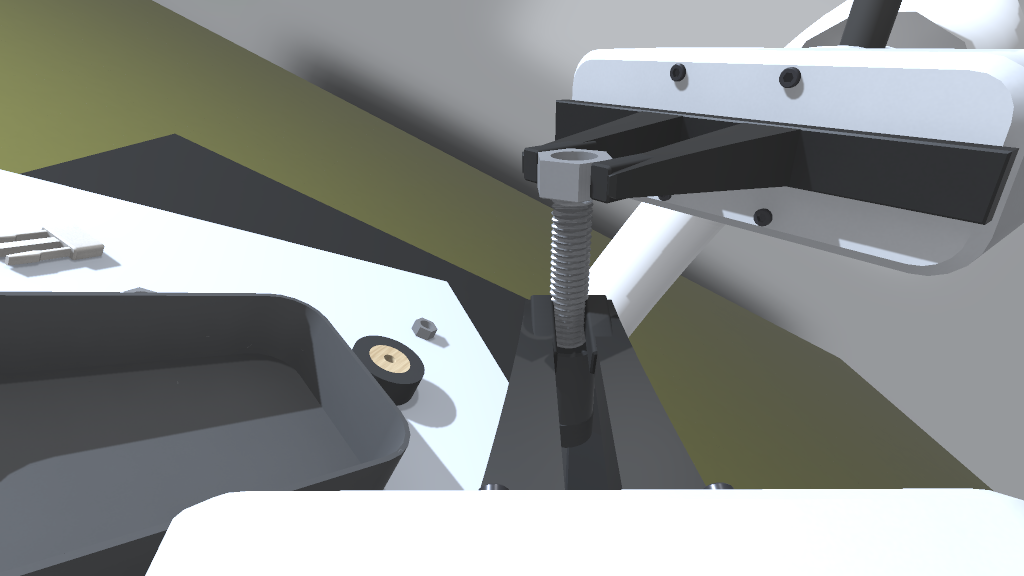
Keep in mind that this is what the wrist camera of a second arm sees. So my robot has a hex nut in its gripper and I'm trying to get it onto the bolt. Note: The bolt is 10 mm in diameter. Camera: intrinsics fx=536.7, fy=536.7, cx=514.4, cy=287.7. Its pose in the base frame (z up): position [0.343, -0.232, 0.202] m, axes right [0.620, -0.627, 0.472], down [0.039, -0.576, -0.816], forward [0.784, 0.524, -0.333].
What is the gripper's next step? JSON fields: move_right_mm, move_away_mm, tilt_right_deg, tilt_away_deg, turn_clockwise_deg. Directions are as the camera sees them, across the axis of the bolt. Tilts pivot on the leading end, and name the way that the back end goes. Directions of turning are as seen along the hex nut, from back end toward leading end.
{"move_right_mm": 0.0, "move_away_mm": 0.0, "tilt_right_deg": 0, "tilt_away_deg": 0, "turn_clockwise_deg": 0}

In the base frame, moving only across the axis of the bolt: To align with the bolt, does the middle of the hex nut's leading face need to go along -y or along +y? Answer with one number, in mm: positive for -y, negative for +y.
0.0

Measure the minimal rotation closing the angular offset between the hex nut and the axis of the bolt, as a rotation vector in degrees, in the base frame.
[0, 0, 0]

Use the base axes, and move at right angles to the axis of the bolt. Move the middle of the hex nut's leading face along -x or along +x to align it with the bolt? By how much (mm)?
0.0 mm

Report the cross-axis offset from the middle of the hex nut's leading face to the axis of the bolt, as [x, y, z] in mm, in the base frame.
[0.0, 0.0, 0.0]

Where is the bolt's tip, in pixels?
[572, 198]

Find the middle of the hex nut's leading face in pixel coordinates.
[572, 192]

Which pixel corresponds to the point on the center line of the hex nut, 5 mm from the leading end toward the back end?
[573, 171]

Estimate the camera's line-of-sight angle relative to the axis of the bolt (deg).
74.7

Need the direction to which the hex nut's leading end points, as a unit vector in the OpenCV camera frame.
[0.01, 0.91, 0.42]

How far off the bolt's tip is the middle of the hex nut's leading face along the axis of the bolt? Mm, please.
1.3 mm

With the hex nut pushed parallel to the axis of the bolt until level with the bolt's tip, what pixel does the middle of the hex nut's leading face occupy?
[572, 198]
